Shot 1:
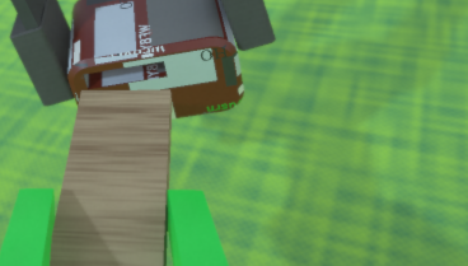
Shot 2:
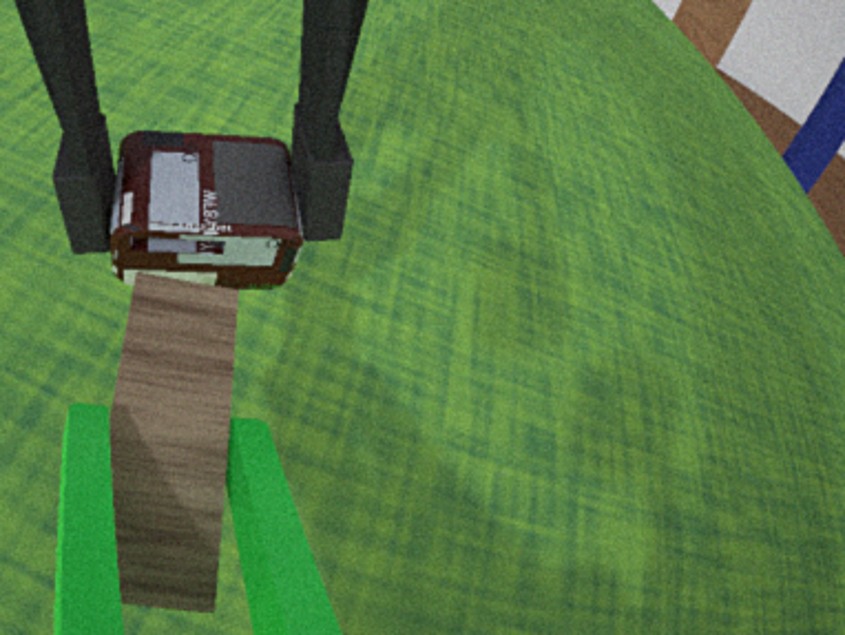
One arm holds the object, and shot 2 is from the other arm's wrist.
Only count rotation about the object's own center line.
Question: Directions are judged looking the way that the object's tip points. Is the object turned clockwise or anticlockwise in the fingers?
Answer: Anticlockwise
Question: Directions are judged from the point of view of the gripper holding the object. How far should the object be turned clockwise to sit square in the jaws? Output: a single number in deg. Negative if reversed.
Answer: 7.1
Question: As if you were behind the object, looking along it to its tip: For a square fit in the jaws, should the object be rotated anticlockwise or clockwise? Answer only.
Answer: Clockwise
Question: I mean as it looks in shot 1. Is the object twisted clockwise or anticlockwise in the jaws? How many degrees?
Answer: Anticlockwise, 7.1°
